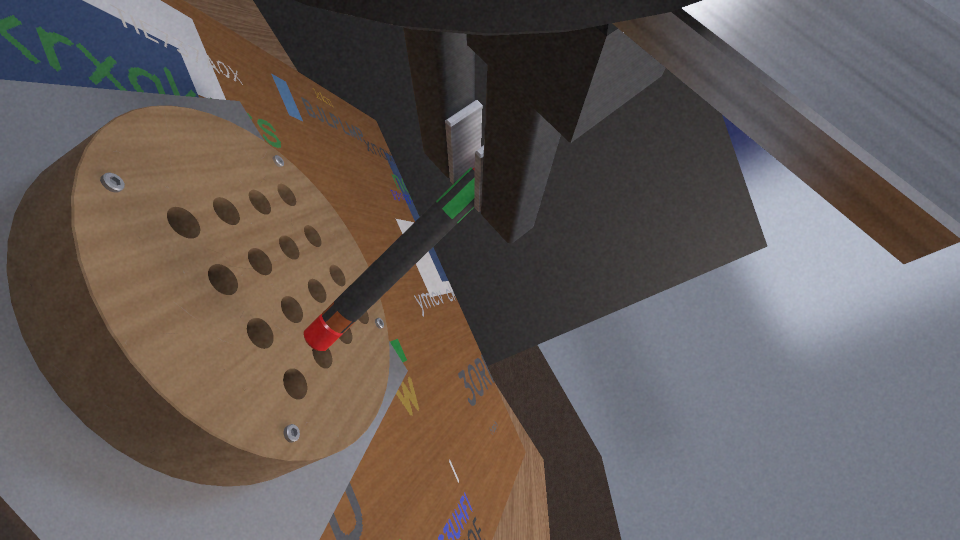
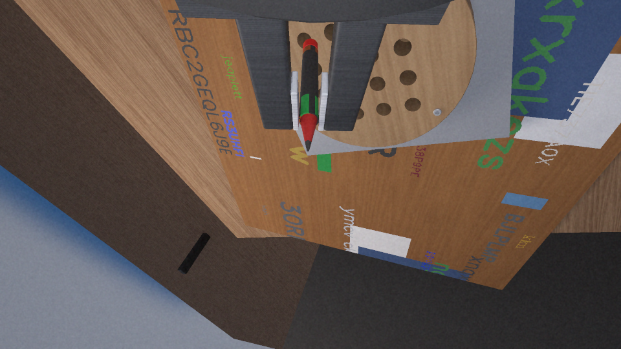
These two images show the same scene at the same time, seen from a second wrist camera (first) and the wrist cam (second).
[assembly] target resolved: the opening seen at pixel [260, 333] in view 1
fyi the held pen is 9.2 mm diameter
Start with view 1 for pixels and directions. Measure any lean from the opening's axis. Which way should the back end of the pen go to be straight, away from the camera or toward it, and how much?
Toward the camera, 8 degrees.
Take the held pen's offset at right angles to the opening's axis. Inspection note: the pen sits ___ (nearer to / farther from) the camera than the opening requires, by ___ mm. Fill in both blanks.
Farther from, 1.5 mm
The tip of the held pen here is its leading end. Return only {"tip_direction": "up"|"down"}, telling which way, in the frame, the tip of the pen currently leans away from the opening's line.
{"tip_direction": "down"}
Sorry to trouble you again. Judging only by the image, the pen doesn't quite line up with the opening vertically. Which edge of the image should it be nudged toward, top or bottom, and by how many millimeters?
Top, 10.0 mm
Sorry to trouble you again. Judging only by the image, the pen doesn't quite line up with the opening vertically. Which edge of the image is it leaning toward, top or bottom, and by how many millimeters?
Bottom, 10.0 mm
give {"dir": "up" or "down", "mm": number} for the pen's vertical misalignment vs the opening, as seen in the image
{"dir": "down", "mm": 10.0}
